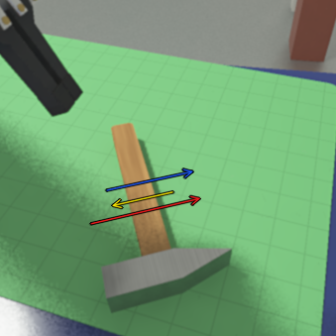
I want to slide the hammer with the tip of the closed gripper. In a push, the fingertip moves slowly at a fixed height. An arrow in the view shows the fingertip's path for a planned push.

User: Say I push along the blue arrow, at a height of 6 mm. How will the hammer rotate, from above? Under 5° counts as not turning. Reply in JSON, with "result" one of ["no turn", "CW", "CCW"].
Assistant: {"result": "CW"}
